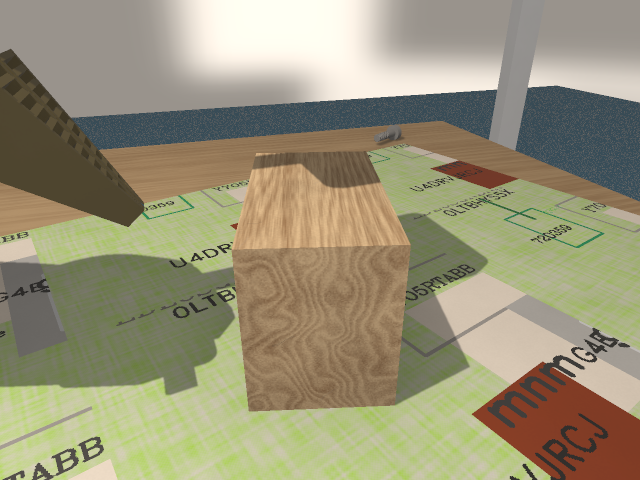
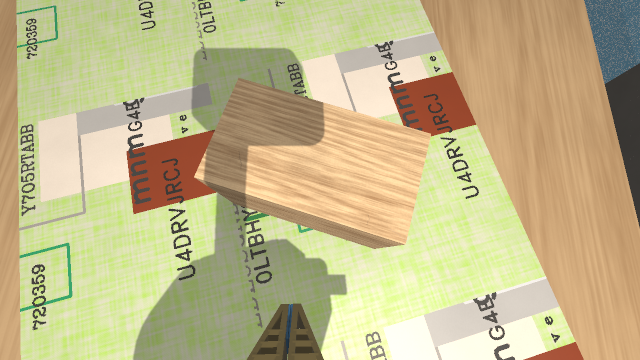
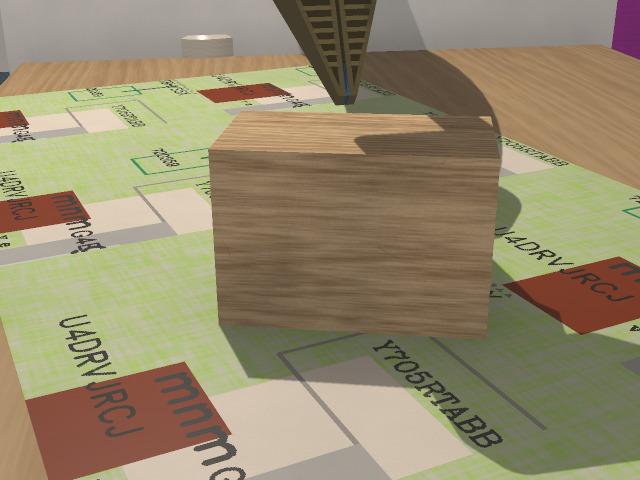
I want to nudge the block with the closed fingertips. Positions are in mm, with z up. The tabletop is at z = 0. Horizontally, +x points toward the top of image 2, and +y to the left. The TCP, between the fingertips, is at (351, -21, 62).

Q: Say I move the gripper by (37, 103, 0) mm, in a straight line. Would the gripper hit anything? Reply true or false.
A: false

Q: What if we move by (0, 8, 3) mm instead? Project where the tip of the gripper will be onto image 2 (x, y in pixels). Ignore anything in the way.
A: (270, 312)
